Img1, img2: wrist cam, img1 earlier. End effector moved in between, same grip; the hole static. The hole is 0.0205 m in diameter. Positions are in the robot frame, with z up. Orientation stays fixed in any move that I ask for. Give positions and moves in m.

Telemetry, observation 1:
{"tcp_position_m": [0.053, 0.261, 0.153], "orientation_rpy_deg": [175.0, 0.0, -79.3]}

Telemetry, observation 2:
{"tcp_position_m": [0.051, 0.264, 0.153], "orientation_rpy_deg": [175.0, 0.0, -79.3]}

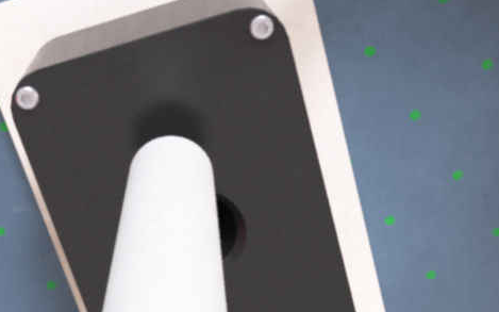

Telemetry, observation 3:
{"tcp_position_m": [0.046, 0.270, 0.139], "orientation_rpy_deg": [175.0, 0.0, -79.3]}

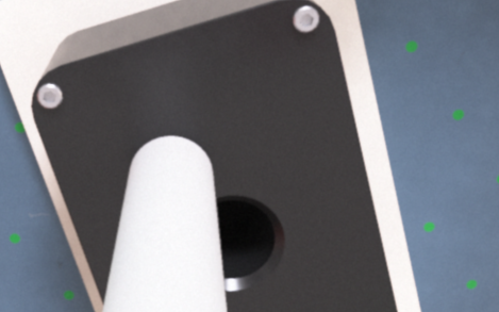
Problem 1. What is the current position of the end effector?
[0.046, 0.270, 0.139]
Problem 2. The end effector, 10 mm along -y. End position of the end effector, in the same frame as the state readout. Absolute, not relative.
[0.046, 0.260, 0.139]
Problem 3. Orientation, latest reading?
[175.0, 0.0, -79.3]
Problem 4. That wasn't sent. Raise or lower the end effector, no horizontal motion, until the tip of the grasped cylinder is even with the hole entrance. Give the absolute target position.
[0.046, 0.270, 0.138]
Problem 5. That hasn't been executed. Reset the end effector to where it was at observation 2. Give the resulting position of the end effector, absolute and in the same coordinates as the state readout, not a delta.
[0.051, 0.264, 0.153]
